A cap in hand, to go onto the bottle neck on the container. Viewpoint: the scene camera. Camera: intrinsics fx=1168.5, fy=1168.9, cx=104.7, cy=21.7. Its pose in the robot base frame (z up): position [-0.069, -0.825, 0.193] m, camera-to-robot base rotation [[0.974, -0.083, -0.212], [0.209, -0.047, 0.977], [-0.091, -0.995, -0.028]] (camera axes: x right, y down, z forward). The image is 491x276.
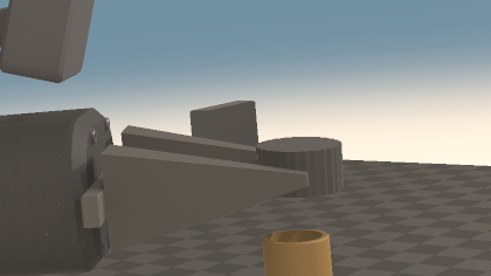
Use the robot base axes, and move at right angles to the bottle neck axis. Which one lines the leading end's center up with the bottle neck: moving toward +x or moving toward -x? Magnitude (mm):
-x, 2.6 mm
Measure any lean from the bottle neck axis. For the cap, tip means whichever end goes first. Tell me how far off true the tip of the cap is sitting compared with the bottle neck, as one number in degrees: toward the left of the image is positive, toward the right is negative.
2°
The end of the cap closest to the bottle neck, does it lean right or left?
It leans left.
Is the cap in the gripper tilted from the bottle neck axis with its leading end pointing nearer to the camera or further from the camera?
Further
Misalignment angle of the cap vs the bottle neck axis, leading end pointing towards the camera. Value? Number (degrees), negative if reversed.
-2
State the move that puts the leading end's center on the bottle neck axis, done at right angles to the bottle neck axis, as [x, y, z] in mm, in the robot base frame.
[-2.6, -10.2, 0.0]
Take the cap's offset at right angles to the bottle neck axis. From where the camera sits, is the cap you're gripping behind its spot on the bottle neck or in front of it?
Behind
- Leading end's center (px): [300, 188]
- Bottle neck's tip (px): [295, 236]
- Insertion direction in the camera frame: [0.09, 1.00, 0.03]
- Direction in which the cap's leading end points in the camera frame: [0.06, 1.00, 0.07]
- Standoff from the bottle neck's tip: 14.6 mm
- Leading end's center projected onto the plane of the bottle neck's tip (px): [304, 229]
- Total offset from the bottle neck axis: 10.5 mm
